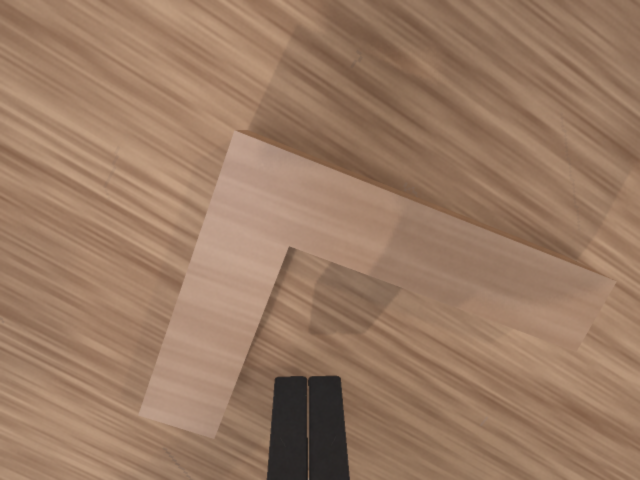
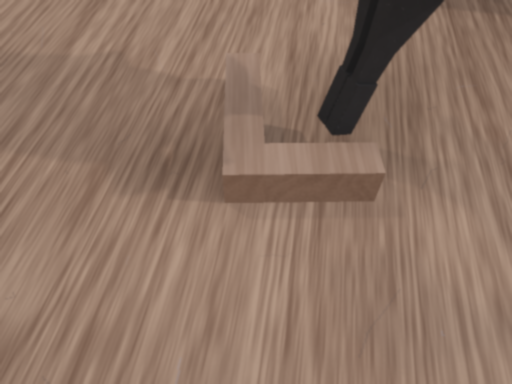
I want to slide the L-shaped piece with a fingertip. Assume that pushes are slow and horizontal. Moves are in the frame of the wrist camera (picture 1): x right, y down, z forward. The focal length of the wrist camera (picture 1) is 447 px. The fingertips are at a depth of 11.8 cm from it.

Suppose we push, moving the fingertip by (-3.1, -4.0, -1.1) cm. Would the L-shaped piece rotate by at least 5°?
Yes

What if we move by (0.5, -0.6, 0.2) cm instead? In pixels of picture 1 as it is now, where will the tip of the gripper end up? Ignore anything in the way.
(325, 366)
